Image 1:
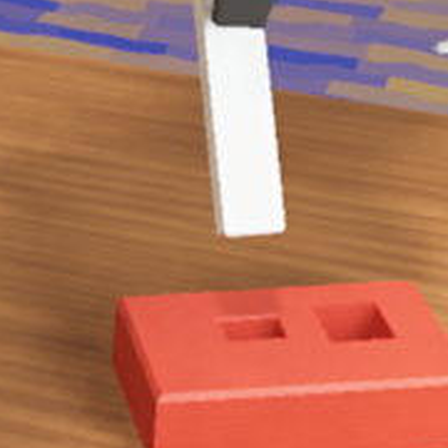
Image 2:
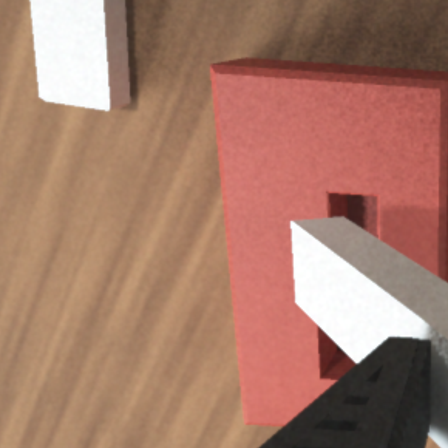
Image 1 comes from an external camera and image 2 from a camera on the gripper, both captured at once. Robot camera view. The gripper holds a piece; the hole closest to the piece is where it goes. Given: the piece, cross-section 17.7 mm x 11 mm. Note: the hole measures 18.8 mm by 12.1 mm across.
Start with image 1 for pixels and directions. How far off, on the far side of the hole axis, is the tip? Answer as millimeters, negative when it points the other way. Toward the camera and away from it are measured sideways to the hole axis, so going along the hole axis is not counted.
-1.0
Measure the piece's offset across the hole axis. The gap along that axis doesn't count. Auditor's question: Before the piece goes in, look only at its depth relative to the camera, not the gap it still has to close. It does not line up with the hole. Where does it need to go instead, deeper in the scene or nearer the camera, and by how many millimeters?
Deeper in the scene, 1.0 mm
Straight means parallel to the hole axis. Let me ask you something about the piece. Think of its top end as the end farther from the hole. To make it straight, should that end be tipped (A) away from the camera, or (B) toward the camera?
B
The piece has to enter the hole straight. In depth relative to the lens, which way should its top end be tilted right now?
Toward the lens
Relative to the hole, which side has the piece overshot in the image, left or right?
Left
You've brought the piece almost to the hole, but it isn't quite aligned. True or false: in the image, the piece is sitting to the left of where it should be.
True
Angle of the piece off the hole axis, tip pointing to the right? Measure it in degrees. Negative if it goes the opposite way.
11
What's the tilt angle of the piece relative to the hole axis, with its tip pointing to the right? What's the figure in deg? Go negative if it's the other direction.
11
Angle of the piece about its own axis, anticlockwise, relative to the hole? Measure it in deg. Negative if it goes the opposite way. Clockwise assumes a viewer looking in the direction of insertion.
0
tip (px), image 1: (250,234)
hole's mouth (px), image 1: (252,328)
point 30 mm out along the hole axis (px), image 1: (260,245)
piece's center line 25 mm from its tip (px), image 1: (241,152)
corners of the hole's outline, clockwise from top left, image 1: (217,319), (276,315), (287,337), (228,340)
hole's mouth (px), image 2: (353,231)
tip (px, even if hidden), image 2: (318,258)
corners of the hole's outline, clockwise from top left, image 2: (328,193), (377,196), (378,268), (331,265)
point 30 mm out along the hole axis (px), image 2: (323,268)
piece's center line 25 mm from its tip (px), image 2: (362,294)
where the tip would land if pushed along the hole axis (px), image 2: (353,217)
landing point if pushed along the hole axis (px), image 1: (241,328)
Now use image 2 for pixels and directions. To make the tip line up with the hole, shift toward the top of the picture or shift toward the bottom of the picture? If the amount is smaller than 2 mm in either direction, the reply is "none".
down
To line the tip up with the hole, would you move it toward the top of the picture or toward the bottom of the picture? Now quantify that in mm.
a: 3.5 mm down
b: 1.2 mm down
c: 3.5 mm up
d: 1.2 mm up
a
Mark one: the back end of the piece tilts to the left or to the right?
right
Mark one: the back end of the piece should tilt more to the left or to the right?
left
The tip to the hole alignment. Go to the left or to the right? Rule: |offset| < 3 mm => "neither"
neither
